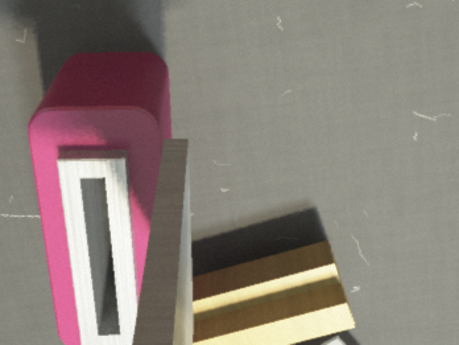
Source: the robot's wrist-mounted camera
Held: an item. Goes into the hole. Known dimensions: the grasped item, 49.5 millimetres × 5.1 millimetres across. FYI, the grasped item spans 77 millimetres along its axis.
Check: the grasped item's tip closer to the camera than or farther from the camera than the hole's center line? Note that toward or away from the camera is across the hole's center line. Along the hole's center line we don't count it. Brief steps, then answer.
Tip at [179, 235], hole at [101, 261]
Gap along the axis ≈ 11.3 mm
Pushed straight in, it lands at [182, 203]
Its miss has a component of 68.9 px closer to the camera
Scale that way ≈ 3.24 px/mm
Offset = 68.9 / 3.24 = 21.3 mm
So: Closer
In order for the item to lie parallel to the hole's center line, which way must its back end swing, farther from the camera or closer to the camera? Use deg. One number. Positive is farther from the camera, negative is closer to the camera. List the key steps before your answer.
If it were straight, the item would be seen about 41° from end-on
It's seen about 39° from end-on
Its back end leans 41 - 39 = 2° closer to the camera, so its tip points farther from the camera
So: 2
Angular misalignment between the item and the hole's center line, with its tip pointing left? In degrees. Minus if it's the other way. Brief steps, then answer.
Tip at [179, 235]
20 mm back along its center line: [174, 306]
If it were straight, that would be at [174, 309]
The difference has a component of 0.5 px left
At about 5.22 px/mm, that's 0.5 / 5.22 = 0.1 mm
Its back end leans asin(0.1 / 20) = 0° that way
So: 0
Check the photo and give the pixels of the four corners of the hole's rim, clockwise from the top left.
[79, 177], [105, 177], [120, 335], [97, 335]
